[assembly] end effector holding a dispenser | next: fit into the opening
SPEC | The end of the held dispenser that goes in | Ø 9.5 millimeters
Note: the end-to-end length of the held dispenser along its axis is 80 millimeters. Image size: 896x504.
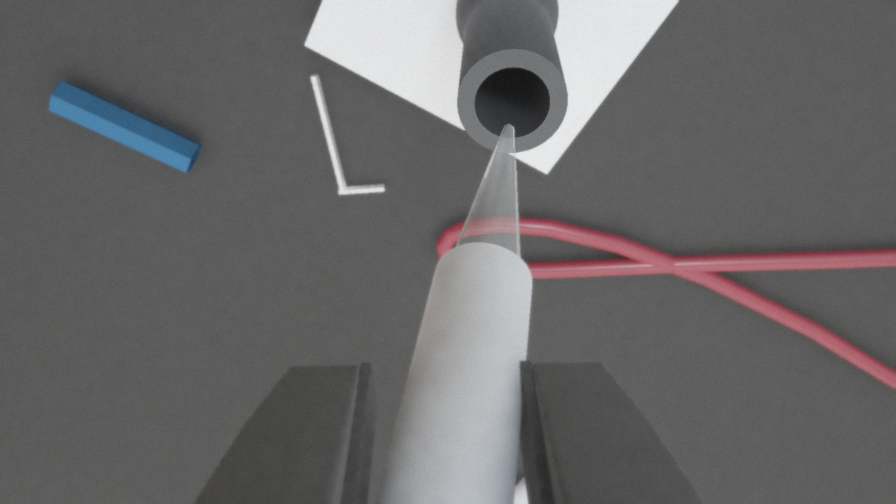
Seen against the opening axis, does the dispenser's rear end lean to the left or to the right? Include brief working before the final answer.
Tip at (508, 129)
50 mm back along its center line: (470, 354)
If it were straight, that would be at (518, 337)
The difference has a component of 49.6 px to the left
At about 9.15 px/mm, that's 49.6 / 9.15 = 5.4 mm
Its rear end leans asin(5.4 / 50) = 6° that way, so its tip points to the right
Final answer: left

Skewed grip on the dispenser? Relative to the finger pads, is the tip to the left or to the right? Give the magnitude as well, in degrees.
10 degrees right

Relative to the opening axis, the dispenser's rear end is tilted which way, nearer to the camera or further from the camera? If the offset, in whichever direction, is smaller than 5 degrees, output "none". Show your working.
Tip at (508, 129)
50 mm back along its center line: (470, 354)
If it were straight, that would be at (518, 337)
The difference has a component of 17.6 px further from the camera
At about 6.45 px/mm, that's 17.6 / 6.45 = 2.7 mm
Its rear end leans asin(2.7 / 50) = 3° that way, so its tip points nearer to the camera
Final answer: none

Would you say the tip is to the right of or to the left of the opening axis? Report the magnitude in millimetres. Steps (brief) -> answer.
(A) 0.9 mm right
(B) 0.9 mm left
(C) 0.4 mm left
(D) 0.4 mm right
Tip at (508, 129), opening at (512, 103)
Gap along the axis ≈ 14.1 mm
Pushed straight in, it lands at (507, 95)
Its miss has a component of 4.5 px to the left
Scale that way ≈ 5.28 px/mm
Offset = 4.5 / 5.28 = 0.9 mm
Final answer: B

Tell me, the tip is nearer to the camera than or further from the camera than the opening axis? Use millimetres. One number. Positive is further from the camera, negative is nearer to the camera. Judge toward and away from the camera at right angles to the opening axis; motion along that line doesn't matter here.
-1.8

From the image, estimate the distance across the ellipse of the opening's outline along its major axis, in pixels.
76

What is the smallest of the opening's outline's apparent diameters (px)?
70

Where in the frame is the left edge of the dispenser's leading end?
(503, 129)

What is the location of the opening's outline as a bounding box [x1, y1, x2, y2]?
[474, 67, 550, 137]

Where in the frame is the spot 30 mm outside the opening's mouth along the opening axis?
(517, 185)

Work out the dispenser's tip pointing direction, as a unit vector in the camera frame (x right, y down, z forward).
[0.16, -0.64, 0.75]

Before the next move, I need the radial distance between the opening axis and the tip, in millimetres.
2.0
